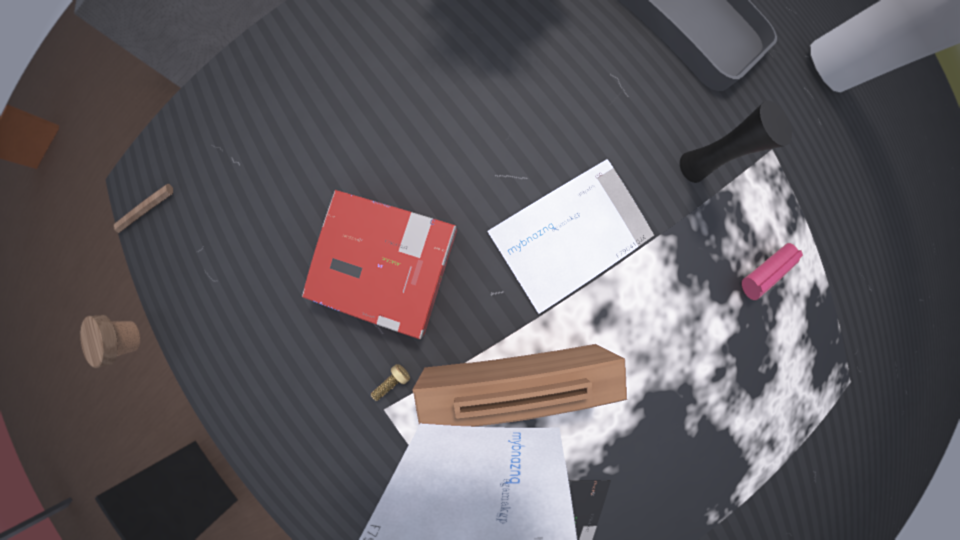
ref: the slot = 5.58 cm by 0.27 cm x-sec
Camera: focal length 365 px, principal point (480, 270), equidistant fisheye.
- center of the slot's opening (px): (524, 401)
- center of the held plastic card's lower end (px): (488, 428)
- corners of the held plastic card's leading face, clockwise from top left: (423, 423), (555, 427), (555, 429), (423, 425)
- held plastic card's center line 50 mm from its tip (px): (472, 520)
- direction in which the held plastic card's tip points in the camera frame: [0.11, -0.12, 0.99]
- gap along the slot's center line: 17.5 mm
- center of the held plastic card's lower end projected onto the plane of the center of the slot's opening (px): (487, 412)
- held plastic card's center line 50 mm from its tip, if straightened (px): (497, 499)

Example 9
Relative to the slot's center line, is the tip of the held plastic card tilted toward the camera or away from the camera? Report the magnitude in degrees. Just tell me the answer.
toward, 7 degrees

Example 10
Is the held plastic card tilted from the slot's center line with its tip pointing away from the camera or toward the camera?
toward

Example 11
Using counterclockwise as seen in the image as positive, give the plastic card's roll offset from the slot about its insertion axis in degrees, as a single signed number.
-6

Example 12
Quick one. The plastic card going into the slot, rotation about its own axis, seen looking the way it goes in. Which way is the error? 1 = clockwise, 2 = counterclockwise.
1

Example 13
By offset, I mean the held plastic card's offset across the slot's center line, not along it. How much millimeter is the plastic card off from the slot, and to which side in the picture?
16.9 mm to the left

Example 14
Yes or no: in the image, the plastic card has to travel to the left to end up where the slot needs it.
No

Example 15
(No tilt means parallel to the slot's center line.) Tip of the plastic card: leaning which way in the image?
Right
